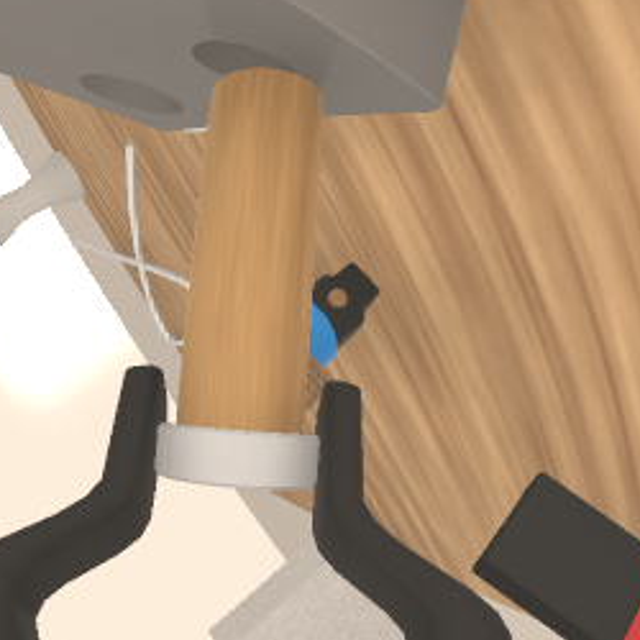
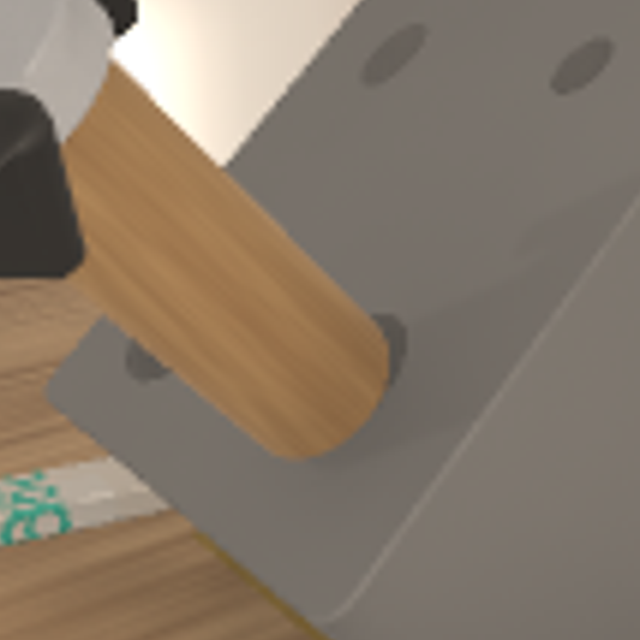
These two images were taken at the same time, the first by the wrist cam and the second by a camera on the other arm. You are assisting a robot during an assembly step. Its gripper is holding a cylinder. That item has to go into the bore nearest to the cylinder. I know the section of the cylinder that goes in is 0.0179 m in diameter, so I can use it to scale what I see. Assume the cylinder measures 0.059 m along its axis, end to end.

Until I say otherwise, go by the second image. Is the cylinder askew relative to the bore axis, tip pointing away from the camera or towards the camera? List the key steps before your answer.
If it were straight, the cylinder would be seen about 62° from end-on
It's seen about 44° from end-on
Its rear end leans 62 - 44 = 18° towards the camera, so its tip points away from the camera
Answer: away
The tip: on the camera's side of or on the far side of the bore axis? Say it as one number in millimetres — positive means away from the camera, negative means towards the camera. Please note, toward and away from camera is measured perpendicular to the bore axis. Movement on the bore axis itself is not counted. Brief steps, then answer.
The second image: tip at x=317, y=382, bore at x=344, y=379
The first image: tip at x=267, y=98, bore at x=244, y=65
Let g be the gap along the axis, d the offset away from the second image's camera, and s the offset downward in the second image
s ≈ 2.2 mm
In the second image it looks 2.0 mm out along the axis: 0.87 g + 0.49 d = 2.0
In the first image it looks 5.0 mm across the axis (right is positive): -0.6 d + 0.8 s = 5.0
Solving: g = 5.3 mm, d = -5.4 mm
Answer: -5.4
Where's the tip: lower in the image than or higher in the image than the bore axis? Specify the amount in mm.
lower, 2.2 mm
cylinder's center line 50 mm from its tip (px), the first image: x=240, y=415
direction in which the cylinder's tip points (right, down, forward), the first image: [0.08, -0.99, 0.15]
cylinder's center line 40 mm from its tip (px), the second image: x=92, y=176
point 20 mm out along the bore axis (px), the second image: x=222, y=272
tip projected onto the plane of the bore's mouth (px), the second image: x=350, y=411
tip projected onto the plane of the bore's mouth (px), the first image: x=276, y=69
